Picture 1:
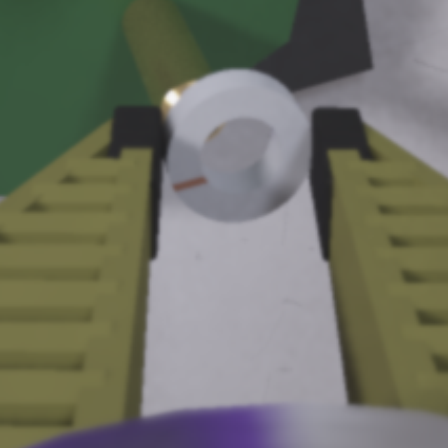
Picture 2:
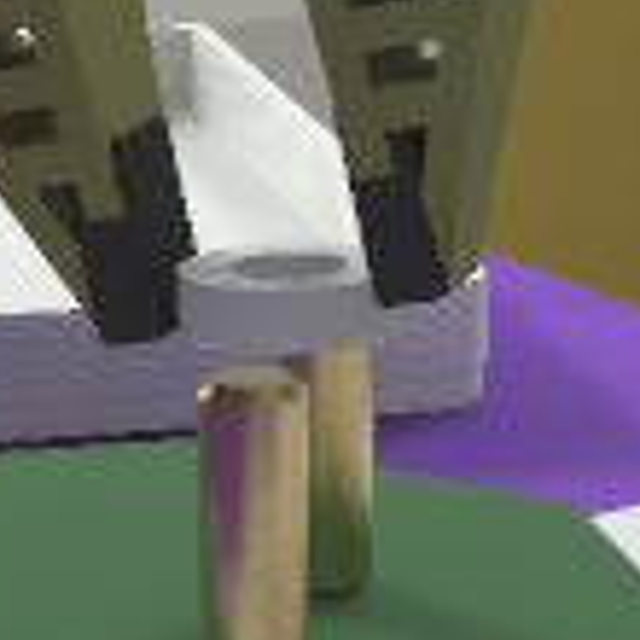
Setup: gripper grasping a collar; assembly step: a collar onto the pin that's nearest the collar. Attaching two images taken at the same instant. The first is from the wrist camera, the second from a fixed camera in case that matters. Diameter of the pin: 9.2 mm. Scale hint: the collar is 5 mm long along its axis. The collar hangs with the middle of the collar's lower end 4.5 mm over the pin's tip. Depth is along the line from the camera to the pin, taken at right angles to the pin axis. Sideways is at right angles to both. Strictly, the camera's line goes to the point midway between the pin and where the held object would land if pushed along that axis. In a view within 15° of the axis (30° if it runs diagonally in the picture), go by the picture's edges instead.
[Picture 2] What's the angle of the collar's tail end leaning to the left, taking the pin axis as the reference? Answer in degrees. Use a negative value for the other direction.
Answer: 1
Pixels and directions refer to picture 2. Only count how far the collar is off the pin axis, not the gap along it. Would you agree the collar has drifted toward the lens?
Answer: Yes
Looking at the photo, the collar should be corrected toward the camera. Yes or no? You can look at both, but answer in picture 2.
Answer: No
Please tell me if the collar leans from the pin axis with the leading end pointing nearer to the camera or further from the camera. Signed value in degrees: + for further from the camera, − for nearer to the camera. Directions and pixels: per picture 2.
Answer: -2
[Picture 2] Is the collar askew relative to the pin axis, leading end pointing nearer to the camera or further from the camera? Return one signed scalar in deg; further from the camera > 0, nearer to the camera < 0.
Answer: -2
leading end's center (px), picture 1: [232, 135]
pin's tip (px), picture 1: [196, 118]
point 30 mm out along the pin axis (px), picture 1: [259, 255]
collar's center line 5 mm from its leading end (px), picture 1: [240, 154]
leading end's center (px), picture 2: [291, 328]
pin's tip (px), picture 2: [252, 376]
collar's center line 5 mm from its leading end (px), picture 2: [289, 268]
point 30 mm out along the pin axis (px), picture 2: [249, 16]
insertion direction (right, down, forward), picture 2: [0.00, 0.96, 0.29]
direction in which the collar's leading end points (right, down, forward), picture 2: [0.02, 0.97, 0.26]
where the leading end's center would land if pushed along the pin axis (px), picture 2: [291, 381]
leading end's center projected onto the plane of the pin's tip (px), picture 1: [223, 118]
